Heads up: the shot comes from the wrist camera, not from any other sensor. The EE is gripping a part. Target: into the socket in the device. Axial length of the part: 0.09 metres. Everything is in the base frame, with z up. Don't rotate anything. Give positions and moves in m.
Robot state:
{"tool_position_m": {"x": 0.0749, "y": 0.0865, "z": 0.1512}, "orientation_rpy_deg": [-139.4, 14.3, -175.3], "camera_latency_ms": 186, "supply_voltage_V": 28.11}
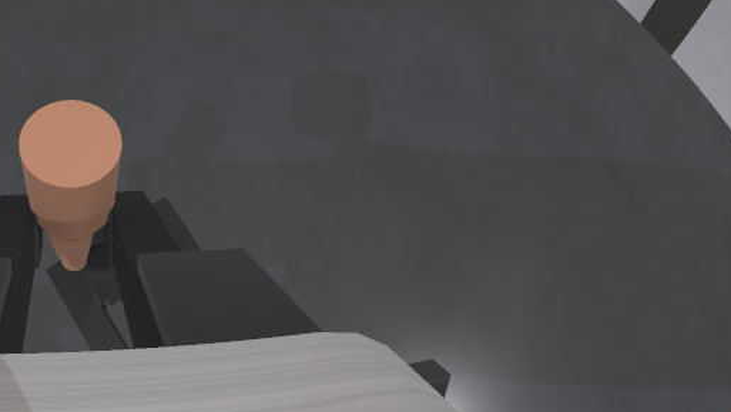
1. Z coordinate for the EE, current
0.1512

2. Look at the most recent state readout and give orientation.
[-139.4, 14.3, -175.3]
